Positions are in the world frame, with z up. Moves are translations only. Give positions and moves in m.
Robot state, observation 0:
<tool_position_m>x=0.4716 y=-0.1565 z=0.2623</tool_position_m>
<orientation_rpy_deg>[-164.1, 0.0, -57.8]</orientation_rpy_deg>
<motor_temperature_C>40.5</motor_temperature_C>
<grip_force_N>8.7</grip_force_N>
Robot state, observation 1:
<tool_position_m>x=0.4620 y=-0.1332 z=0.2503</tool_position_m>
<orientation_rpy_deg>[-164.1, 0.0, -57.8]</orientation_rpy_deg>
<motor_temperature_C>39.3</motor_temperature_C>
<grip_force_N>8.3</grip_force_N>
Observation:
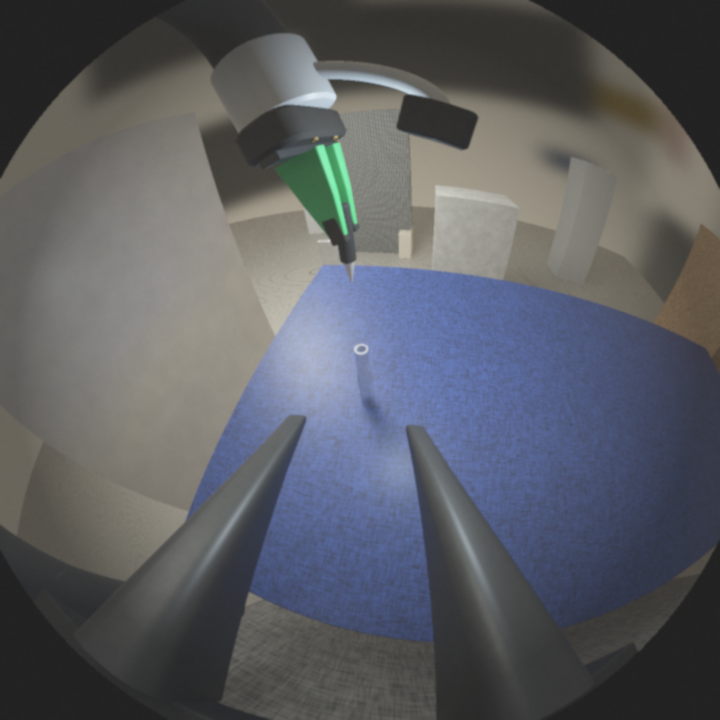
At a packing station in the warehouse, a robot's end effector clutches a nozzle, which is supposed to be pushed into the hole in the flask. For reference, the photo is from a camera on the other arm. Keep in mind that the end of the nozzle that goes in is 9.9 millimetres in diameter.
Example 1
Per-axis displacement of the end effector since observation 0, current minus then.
x=-0.0096 y=0.0233 z=-0.0120
